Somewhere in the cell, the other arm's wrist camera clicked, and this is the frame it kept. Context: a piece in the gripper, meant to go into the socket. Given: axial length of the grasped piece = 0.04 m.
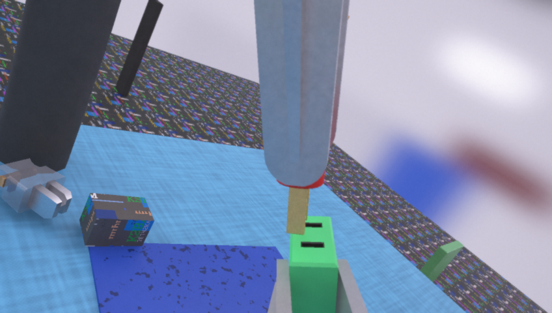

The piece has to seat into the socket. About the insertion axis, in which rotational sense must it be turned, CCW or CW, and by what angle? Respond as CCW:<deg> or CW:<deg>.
CCW:6
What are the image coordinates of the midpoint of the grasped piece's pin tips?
[297, 226]
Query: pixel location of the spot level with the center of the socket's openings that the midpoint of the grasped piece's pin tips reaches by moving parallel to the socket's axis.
[297, 233]
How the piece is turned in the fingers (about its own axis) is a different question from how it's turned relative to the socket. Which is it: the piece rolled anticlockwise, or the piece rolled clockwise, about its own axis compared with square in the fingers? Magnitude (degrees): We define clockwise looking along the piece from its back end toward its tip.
4° anticlockwise
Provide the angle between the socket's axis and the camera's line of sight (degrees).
57
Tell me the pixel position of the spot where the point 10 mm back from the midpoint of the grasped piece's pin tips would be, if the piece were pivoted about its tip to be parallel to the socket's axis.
[297, 201]
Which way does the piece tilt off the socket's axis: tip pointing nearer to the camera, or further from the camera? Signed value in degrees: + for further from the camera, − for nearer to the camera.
-8
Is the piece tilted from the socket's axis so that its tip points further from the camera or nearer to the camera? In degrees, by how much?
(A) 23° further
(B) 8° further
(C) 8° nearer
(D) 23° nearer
C
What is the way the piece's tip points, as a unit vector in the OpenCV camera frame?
[-0.05, 0.97, 0.24]
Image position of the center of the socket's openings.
[312, 234]
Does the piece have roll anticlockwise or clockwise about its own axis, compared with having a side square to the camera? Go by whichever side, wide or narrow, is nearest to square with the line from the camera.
Clockwise
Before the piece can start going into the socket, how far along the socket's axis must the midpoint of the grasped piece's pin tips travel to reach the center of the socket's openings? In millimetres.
3 mm
